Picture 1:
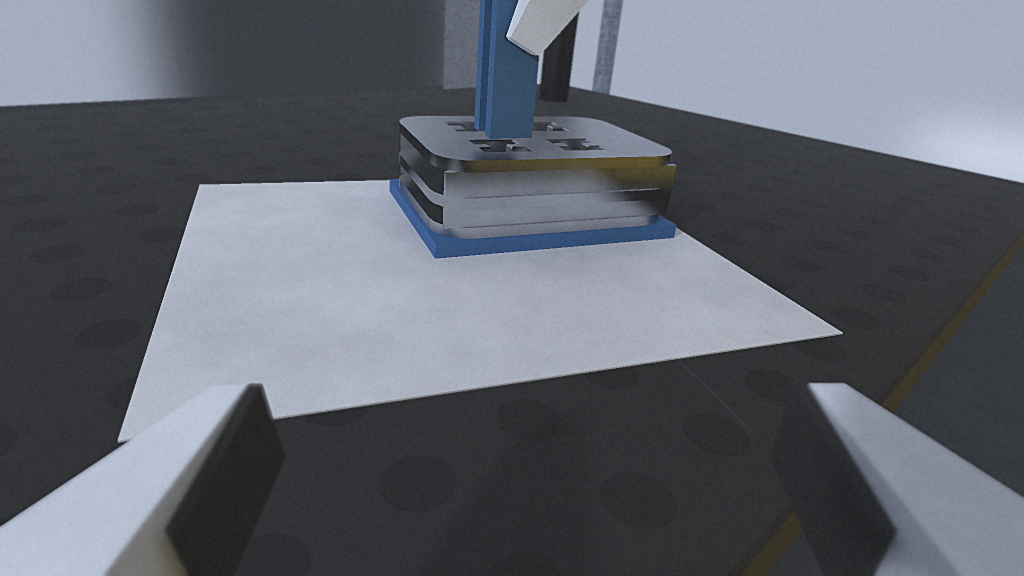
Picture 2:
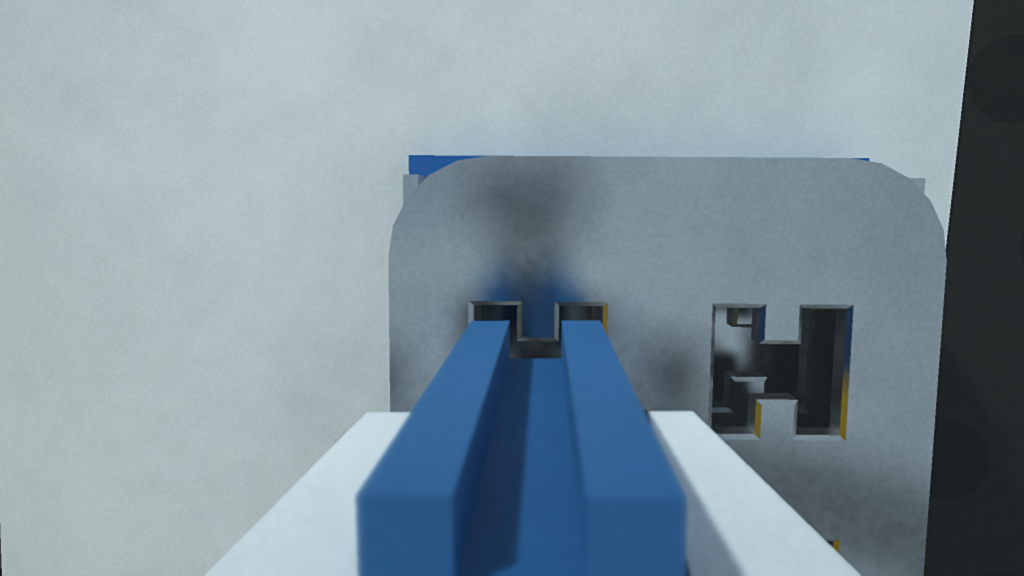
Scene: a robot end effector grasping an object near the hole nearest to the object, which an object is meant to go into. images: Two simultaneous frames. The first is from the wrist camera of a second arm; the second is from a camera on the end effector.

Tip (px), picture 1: [502, 132]
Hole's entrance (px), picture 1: [499, 145]
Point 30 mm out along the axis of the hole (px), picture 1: [503, 88]
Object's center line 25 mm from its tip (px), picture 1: [505, 84]
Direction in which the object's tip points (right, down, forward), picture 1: [-0.08, 0.88, 0.47]
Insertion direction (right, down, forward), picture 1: [-0.08, 0.89, 0.45]
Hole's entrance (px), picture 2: [537, 369]
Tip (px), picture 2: [535, 383]
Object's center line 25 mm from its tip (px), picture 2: [533, 420]
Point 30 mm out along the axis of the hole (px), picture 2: [539, 412]
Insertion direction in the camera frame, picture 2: [0.02, -0.12, 0.99]
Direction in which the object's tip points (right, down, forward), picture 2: [0.04, -0.10, 0.99]
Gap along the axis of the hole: 7.0 mm
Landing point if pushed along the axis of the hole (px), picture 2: [535, 375]
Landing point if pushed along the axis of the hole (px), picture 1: [501, 145]
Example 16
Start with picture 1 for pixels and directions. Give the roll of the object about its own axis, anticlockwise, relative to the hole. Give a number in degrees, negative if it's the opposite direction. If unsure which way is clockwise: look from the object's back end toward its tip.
1
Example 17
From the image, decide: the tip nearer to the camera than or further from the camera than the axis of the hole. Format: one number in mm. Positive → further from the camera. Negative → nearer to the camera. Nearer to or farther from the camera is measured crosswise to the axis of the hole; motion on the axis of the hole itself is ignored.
0.0
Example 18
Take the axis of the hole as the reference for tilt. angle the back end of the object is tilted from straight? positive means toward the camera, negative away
+2°
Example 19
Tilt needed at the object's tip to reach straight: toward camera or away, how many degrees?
Toward, 2°
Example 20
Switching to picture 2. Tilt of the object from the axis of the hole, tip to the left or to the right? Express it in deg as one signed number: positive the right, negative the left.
1
